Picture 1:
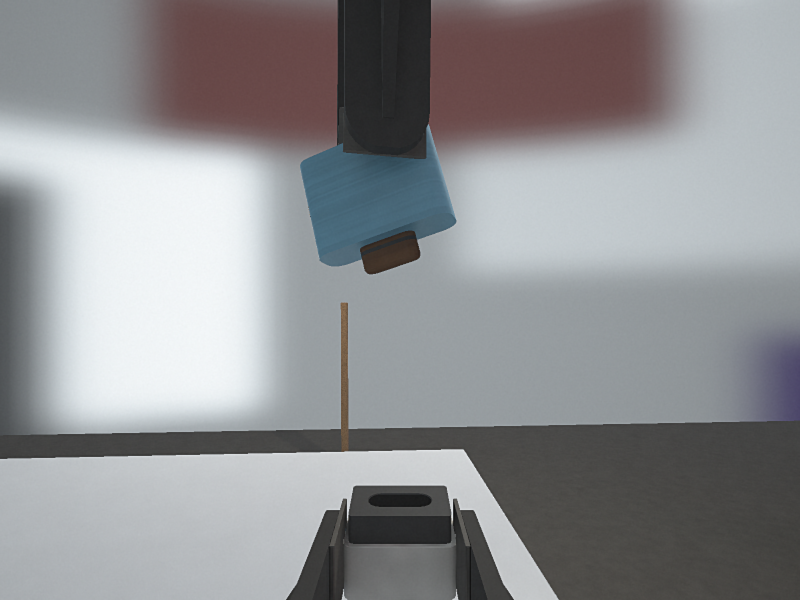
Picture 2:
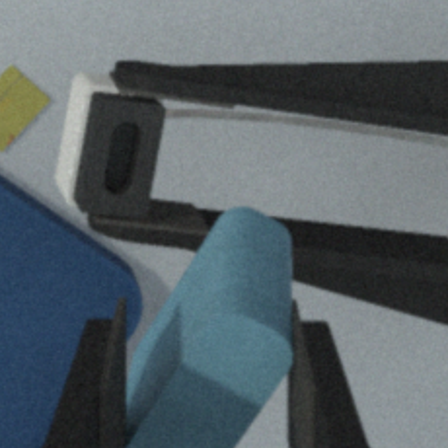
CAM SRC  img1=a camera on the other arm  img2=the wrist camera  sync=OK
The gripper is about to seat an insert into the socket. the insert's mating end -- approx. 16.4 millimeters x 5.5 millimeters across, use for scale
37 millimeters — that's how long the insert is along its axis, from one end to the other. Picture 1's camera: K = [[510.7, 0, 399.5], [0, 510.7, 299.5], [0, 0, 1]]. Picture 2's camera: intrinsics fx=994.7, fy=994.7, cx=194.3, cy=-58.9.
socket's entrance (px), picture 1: [400, 499]
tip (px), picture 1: [393, 264]
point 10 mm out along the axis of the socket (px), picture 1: [400, 466]
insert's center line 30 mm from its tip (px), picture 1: [369, 168]
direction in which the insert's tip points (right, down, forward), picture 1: [0.23, 0.94, -0.24]
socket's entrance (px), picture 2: [123, 158]
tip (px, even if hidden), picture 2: [213, 279]
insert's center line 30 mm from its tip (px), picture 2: [199, 394]
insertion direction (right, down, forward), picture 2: [-0.31, -0.09, 0.95]
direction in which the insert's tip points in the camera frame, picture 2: [0.09, -0.25, 0.96]
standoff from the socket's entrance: 67.7 mm
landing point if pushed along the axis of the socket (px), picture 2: [121, 166]
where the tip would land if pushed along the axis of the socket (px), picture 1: [393, 499]
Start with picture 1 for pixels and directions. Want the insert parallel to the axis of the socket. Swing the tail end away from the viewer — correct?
no
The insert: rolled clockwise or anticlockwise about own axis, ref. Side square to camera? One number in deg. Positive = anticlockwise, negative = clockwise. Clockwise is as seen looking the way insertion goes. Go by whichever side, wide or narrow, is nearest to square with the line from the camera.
-16
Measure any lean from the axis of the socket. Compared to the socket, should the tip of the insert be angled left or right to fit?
Left.
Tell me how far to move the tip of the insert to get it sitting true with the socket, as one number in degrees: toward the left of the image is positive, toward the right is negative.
13°
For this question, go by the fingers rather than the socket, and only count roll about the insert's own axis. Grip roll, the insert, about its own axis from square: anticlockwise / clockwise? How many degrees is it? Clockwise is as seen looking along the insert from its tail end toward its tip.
clockwise, 29°
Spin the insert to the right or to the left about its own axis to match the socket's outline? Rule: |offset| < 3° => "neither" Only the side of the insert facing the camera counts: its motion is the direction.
right
